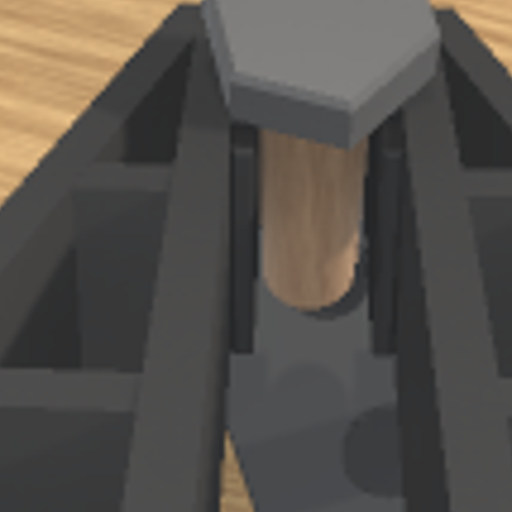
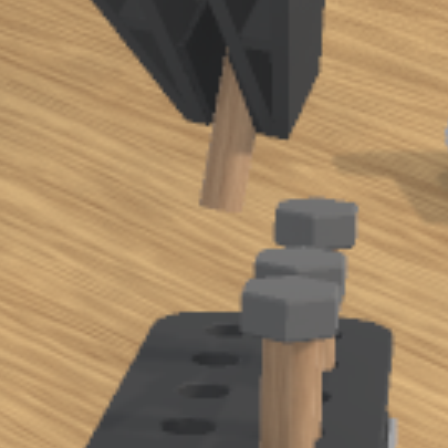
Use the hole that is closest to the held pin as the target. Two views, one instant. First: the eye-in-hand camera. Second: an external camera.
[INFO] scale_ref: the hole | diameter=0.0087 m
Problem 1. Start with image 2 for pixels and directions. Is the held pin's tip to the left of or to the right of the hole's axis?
left
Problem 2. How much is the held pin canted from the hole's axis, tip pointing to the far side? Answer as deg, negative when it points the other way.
-7
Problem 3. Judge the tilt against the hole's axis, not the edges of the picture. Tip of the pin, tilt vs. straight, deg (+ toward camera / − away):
7°
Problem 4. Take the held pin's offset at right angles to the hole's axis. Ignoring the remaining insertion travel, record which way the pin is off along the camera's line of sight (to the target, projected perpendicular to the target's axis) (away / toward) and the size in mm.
Toward, 4 mm
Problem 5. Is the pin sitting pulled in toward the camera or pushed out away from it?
Pulled in toward the camera, 4 mm.
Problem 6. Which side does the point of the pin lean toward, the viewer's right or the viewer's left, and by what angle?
The viewer's left, 9°
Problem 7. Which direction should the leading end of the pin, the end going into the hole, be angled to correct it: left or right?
right
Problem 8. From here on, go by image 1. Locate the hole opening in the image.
(325, 274)
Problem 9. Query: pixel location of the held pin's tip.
(308, 266)
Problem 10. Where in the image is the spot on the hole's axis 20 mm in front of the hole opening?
(311, 228)
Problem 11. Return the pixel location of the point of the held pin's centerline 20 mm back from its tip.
(313, 163)
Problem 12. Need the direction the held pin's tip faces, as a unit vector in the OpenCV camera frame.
[0.00, 0.55, 0.84]
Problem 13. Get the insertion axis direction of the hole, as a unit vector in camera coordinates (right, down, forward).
[0.08, 0.39, 0.92]
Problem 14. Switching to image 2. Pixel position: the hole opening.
(227, 330)
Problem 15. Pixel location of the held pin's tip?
(220, 208)
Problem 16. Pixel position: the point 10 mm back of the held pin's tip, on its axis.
(230, 153)
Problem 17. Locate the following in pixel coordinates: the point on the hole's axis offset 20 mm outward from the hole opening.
(229, 222)
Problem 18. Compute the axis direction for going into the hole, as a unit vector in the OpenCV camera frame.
[0.00, 0.96, 0.27]
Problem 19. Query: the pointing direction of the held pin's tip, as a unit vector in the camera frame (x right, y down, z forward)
[-0.16, 0.97, 0.15]
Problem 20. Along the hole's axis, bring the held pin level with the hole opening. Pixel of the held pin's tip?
(217, 335)
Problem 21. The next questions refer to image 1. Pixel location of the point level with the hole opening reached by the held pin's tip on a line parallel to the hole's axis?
(325, 314)
